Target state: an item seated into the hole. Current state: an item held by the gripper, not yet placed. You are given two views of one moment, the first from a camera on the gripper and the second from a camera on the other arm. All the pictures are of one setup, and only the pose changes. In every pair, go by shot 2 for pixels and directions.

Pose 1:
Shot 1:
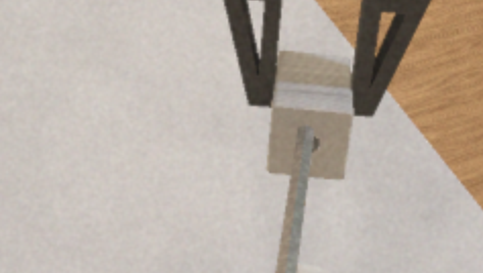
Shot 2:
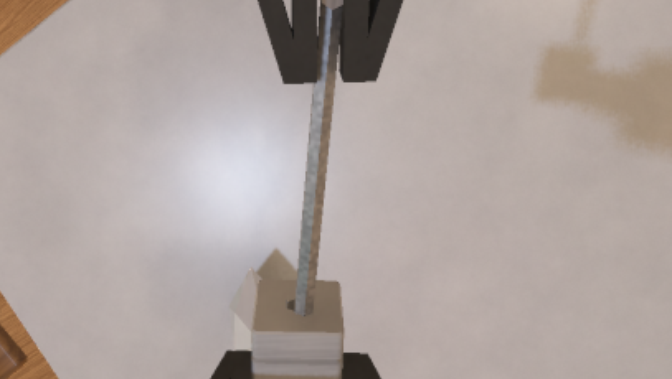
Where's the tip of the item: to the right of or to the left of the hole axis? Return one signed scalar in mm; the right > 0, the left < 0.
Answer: 1
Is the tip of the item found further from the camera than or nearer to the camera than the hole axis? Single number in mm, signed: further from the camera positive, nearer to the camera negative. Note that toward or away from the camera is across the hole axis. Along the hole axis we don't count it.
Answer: -4
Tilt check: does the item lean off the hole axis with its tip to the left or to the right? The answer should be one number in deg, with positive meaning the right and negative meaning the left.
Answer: -3

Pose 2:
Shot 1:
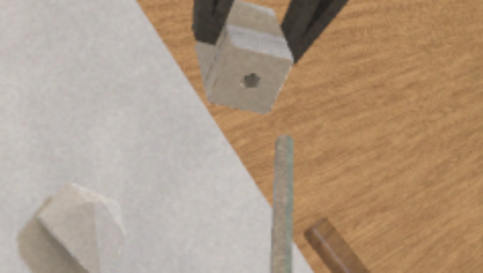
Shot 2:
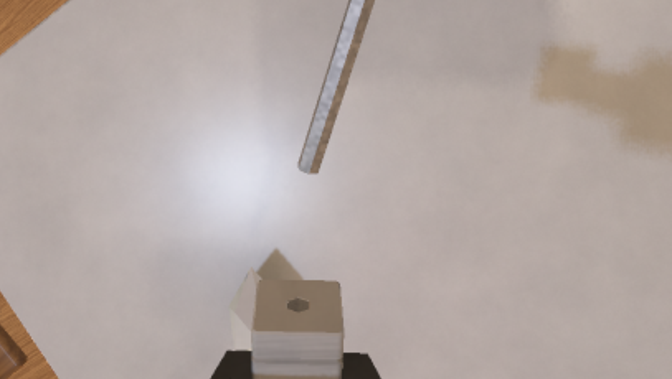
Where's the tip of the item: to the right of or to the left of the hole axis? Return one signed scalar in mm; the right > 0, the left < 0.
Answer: 1
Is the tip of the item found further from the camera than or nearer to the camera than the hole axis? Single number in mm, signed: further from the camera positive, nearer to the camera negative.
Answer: -6
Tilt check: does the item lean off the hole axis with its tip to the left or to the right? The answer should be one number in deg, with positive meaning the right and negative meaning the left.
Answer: -15

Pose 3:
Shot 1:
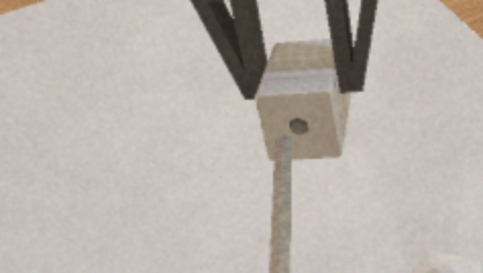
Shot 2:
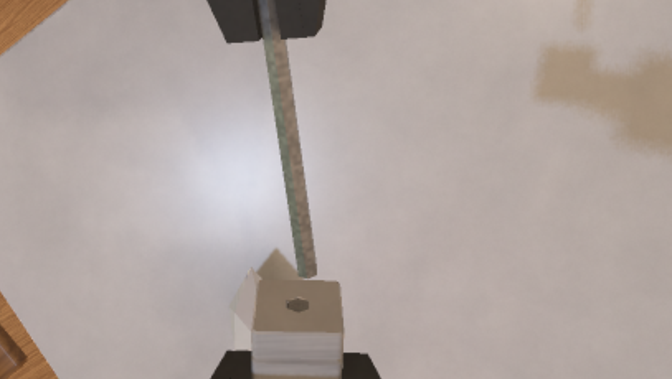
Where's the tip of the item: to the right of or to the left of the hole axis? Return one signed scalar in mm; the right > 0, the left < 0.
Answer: 2
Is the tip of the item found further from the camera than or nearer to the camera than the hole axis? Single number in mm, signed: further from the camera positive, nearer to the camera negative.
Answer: -2
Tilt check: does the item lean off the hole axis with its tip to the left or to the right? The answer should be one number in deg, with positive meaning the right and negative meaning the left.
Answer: 8

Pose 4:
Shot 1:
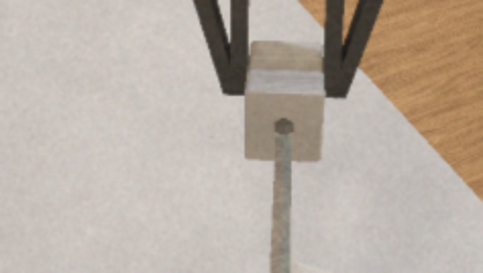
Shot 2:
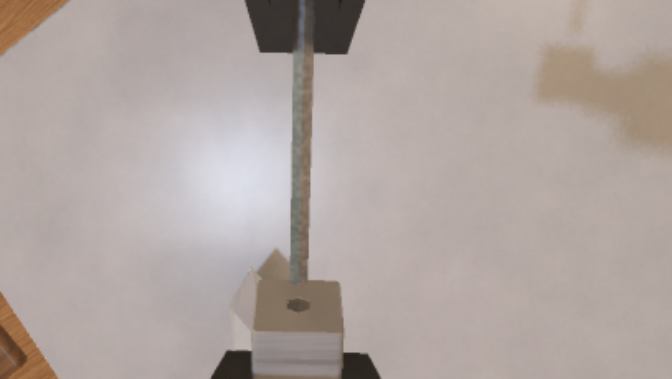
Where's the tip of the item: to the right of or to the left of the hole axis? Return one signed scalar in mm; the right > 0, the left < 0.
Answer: 0
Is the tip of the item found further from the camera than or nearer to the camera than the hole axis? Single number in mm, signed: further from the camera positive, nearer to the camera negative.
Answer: 0
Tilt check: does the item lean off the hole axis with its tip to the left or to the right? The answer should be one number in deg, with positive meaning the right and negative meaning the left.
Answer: 0
